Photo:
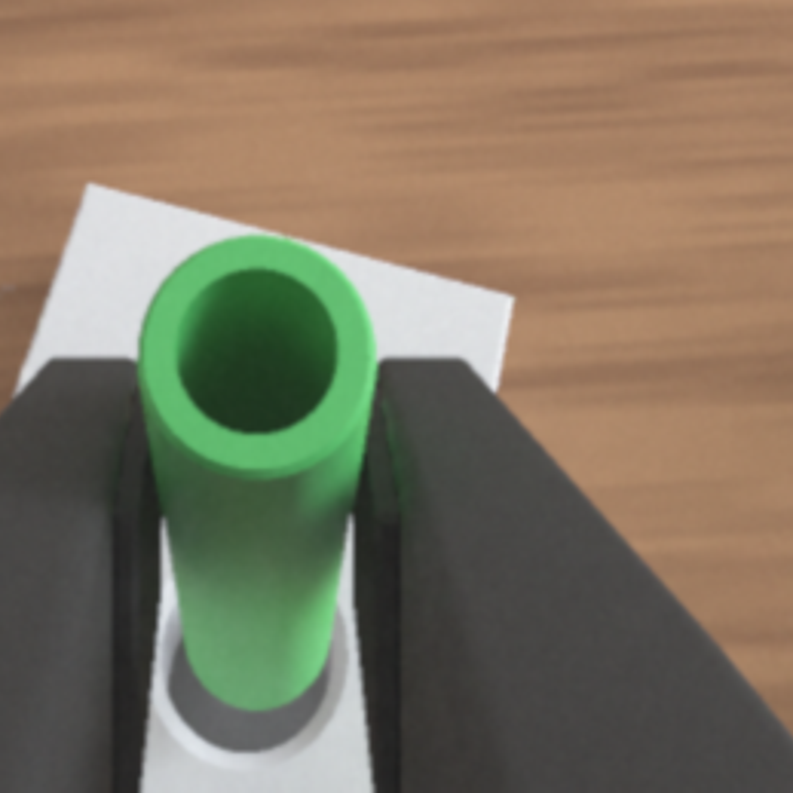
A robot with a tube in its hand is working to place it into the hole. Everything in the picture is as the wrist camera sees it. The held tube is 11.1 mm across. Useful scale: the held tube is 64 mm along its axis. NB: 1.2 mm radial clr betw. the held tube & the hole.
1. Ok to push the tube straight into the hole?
Yes. It's lined up and straight, so push it straight in.
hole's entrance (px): (246, 650)
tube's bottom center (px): (256, 625)
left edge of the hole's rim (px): (159, 650)
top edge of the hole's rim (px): (246, 555)
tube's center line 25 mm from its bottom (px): (256, 546)
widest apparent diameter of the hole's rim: 196 px
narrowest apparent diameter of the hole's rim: 173 px
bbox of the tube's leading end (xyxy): [183, 545, 330, 709]
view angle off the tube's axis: 10 deg
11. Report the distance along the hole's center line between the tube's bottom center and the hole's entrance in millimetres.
Unclear from nearly end-on: probably 0 to 11 mm. A look from the side would help.
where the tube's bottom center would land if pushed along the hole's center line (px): (256, 640)
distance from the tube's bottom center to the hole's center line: 1.1 mm
